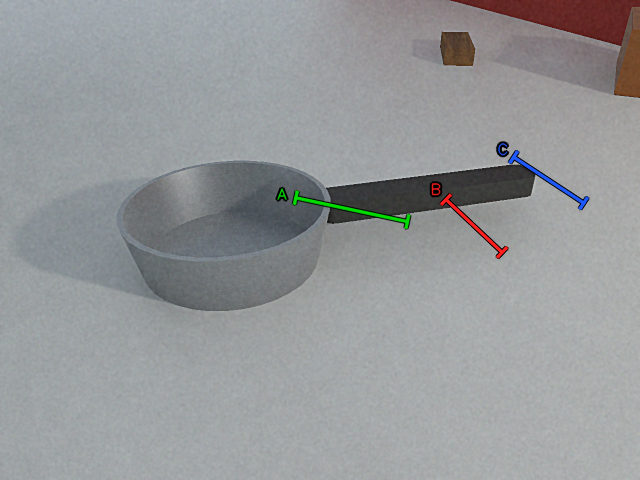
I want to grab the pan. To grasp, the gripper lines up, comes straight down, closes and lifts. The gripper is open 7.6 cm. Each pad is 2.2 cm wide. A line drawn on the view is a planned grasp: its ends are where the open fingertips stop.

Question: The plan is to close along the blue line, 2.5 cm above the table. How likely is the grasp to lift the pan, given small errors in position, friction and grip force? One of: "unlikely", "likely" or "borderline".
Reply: unlikely
